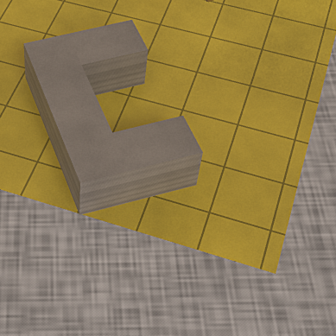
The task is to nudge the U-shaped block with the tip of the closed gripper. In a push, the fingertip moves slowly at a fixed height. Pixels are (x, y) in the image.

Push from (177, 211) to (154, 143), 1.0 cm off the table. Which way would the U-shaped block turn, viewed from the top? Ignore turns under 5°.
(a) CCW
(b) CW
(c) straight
a
